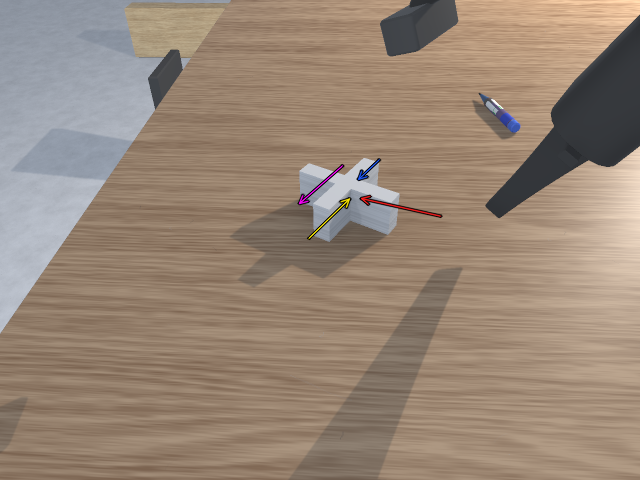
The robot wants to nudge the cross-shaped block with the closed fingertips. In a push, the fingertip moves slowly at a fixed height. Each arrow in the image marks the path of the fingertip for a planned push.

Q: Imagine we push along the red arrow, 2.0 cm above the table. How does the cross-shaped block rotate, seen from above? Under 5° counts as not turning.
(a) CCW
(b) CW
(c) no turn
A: c

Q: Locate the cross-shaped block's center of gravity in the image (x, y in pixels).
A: [347, 197]
